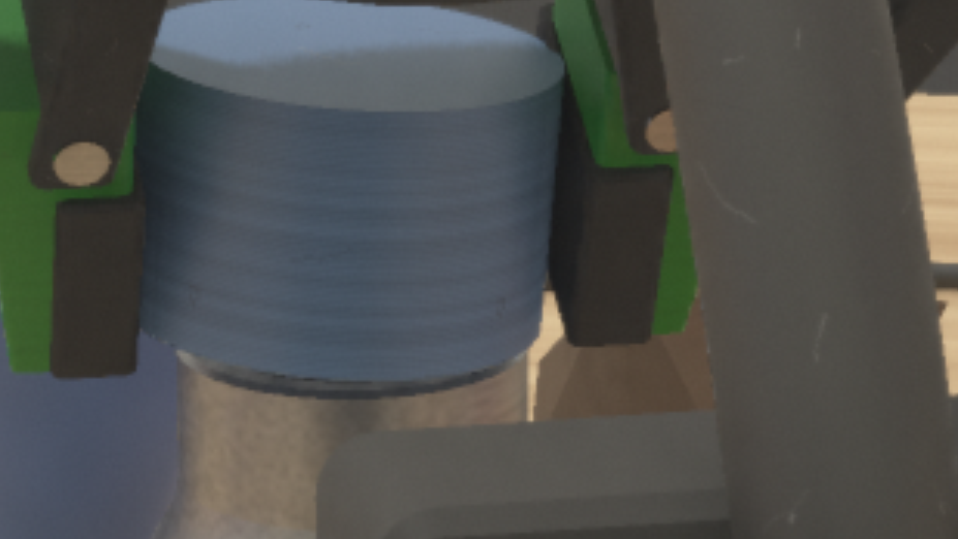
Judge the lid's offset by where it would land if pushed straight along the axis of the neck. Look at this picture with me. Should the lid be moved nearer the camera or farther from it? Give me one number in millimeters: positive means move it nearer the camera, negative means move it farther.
-4 mm

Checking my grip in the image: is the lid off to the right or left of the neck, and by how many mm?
Left, 2 mm

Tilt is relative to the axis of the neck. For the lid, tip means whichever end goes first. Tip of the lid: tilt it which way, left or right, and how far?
5° to the right
